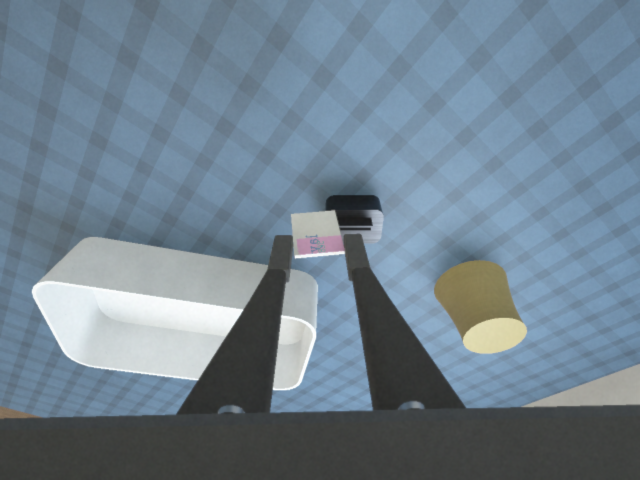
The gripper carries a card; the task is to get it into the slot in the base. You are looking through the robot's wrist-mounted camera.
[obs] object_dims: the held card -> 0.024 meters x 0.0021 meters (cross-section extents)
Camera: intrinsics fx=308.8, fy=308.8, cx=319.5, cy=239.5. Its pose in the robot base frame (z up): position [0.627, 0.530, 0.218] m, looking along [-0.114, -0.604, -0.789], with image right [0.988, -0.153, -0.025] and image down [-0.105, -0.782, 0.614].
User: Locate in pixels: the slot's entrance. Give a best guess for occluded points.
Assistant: [354, 228]
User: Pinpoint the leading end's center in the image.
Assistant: [312, 213]
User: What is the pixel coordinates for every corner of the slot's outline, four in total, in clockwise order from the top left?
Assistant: [337, 227], [371, 227], [370, 230], [337, 230]
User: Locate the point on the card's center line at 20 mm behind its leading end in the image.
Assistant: [317, 237]
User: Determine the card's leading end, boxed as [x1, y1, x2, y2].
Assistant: [290, 210, 334, 216]
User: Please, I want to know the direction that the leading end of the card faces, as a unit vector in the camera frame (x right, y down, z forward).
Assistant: [-0.12, -0.67, 0.73]
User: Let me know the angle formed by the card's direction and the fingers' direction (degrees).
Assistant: 13.6
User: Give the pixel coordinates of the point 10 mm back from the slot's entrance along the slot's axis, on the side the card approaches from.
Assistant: [354, 237]
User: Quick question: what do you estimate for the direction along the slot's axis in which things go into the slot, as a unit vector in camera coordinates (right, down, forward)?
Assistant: [0.03, -0.61, 0.79]
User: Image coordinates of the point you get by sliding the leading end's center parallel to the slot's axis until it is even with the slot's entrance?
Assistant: [315, 178]
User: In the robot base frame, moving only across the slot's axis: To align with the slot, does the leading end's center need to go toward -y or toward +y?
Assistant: -y
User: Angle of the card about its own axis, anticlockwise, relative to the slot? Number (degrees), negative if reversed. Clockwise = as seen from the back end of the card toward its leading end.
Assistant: -0.3
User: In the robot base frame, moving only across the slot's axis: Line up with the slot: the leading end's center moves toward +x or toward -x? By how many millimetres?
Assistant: 21.4 mm +x
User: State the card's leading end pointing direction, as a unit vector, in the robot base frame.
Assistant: [-0.13, 0.10, -0.99]
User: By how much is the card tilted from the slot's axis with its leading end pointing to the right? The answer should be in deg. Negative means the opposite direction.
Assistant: -7.9
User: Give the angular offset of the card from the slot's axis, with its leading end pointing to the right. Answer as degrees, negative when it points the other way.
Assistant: -7.9
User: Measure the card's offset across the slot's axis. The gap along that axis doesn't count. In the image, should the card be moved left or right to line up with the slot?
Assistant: Right
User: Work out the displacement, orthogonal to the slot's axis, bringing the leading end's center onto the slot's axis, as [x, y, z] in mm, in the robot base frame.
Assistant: [21.4, -44.2, 0.0]
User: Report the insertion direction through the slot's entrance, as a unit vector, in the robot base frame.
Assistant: [0.00, 0.00, -1.00]
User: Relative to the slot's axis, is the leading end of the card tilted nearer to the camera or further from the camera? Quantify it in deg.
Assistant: 5.3° nearer
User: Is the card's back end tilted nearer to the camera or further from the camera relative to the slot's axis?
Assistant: further
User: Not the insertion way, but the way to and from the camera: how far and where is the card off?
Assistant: 42.0 mm too close to the camera
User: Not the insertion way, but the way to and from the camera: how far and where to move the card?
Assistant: 42.0 mm farther from the camera
